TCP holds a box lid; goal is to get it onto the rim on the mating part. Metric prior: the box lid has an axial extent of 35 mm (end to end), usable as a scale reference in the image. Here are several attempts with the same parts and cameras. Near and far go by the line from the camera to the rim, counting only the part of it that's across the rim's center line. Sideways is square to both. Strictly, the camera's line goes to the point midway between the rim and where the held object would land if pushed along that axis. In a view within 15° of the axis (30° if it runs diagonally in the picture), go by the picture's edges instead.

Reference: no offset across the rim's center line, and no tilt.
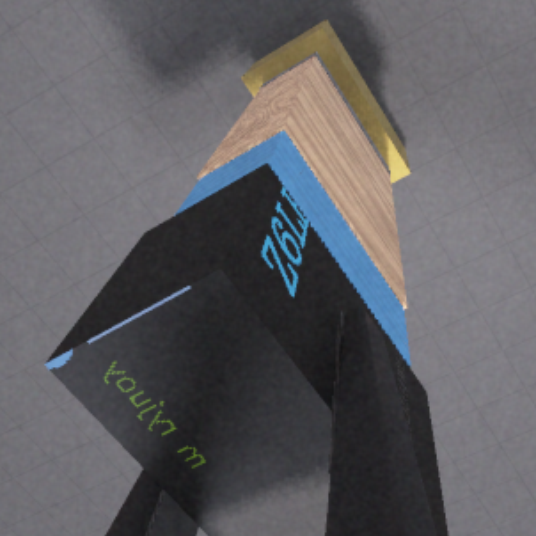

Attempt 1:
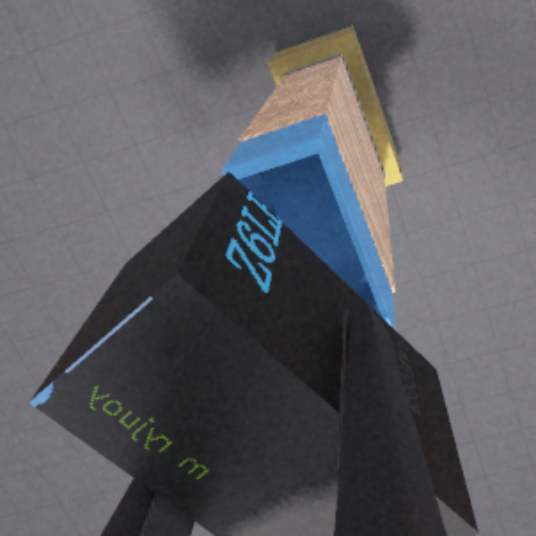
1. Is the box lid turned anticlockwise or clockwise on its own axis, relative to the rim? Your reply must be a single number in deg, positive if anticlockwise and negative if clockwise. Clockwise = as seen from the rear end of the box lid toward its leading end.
23
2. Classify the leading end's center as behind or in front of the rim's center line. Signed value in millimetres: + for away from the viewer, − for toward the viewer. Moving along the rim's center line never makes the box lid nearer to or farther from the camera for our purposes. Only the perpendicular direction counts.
0.7
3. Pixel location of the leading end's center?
(288, 318)

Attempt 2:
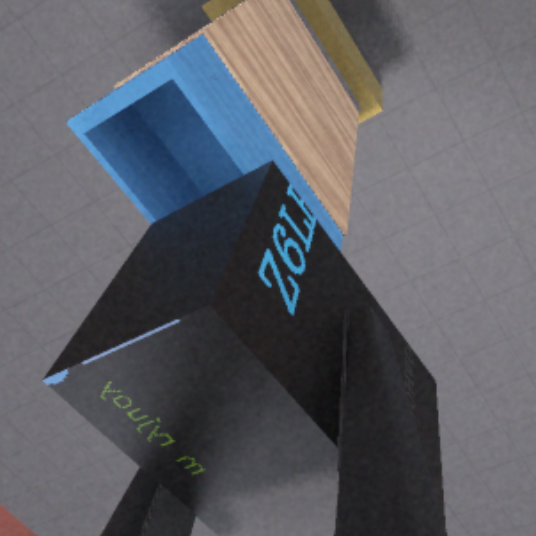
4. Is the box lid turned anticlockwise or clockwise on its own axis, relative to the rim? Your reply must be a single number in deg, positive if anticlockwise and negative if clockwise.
0
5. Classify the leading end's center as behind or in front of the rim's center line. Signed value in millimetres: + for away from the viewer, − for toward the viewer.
11.0
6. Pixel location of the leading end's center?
(302, 305)

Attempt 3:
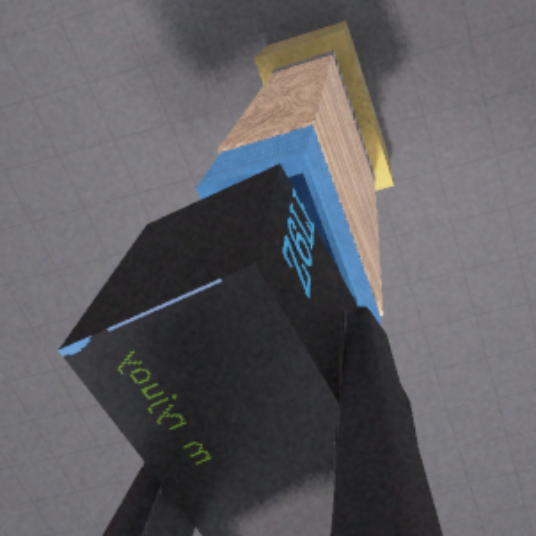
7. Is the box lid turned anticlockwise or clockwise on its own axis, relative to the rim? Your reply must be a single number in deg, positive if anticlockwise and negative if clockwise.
7
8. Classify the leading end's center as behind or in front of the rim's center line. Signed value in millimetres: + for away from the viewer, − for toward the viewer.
-0.1
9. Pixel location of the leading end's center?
(287, 318)

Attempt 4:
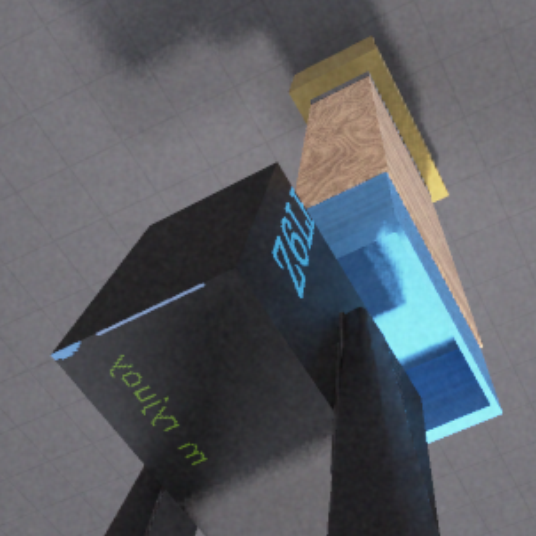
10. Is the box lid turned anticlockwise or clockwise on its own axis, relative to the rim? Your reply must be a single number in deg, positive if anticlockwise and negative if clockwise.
1
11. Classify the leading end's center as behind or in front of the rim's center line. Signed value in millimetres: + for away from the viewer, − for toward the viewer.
-9.6
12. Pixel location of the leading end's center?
(293, 315)

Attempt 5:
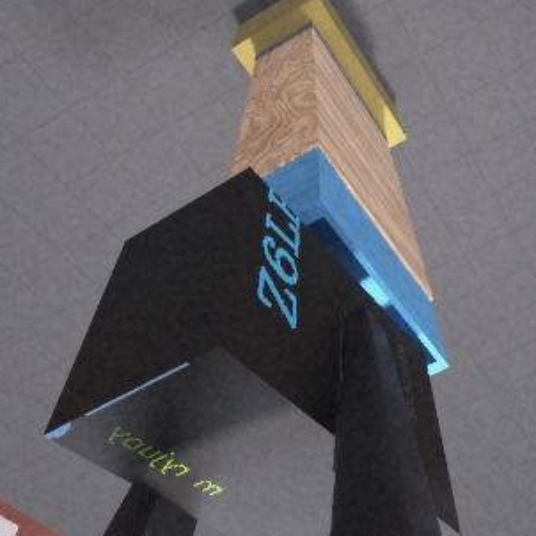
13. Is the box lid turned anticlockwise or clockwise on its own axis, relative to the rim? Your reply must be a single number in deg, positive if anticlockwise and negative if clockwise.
2
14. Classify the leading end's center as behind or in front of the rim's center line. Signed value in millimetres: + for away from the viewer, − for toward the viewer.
-9.7
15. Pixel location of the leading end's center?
(290, 301)

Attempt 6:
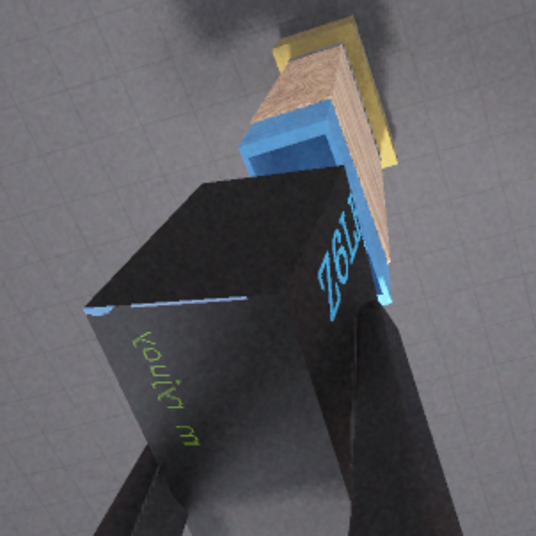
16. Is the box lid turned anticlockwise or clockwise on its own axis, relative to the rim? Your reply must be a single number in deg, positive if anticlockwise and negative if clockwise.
-5
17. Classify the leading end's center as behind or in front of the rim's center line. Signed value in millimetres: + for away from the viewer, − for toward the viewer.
-3.2
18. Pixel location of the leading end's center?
(312, 308)
